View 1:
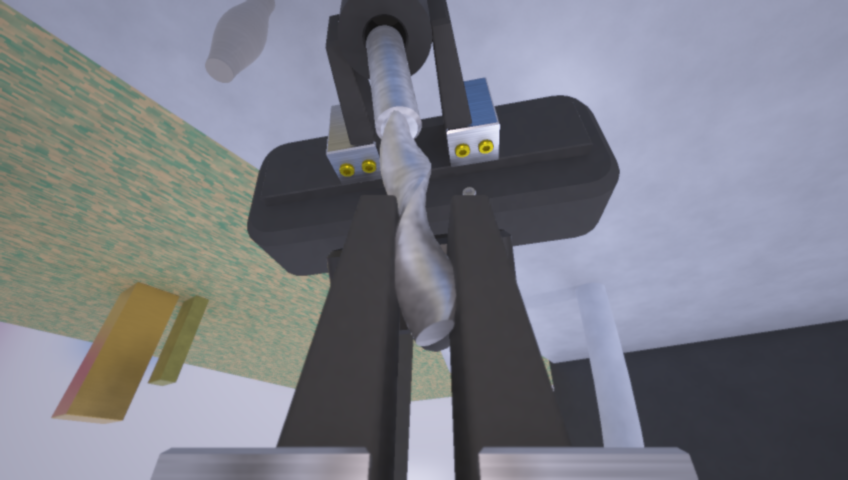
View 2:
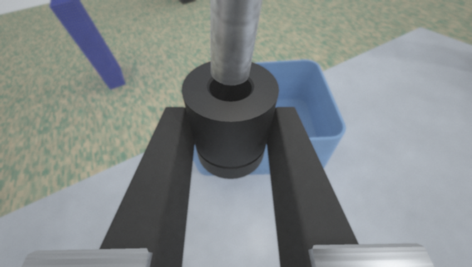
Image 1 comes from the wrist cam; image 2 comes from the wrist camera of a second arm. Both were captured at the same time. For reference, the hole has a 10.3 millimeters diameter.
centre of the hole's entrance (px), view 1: (385, 39)
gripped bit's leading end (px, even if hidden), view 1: (384, 43)
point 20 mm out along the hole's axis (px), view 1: (386, 85)
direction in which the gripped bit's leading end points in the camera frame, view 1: [-0.15, -0.81, 0.57]
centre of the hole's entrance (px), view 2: (230, 85)
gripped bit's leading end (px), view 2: (229, 75)
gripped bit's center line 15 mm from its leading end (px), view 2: (236, 2)
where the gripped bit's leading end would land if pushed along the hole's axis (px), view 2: (229, 84)
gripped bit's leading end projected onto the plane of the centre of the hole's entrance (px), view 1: (384, 38)
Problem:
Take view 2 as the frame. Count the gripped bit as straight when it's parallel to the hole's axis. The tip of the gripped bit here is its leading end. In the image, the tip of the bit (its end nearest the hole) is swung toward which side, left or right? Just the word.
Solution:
left
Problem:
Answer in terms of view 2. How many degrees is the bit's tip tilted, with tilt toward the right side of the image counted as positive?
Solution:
-5°
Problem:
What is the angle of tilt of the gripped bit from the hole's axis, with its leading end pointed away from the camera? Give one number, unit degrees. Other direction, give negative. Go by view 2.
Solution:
1
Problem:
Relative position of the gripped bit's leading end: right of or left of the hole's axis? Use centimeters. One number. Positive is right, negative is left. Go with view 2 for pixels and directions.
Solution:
0.0
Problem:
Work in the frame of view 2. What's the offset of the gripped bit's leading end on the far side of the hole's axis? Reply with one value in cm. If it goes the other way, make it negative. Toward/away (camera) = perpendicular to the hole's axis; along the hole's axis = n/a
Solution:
0.0
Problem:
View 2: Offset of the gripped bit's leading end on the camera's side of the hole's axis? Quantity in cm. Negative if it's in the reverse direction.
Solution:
0.0
